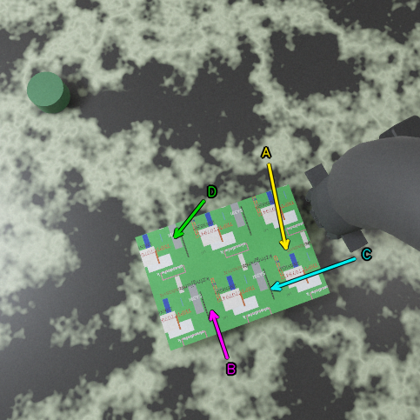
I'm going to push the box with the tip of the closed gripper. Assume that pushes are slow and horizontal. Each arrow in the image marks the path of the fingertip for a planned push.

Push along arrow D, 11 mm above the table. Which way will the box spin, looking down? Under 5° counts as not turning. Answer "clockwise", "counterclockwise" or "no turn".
counterclockwise
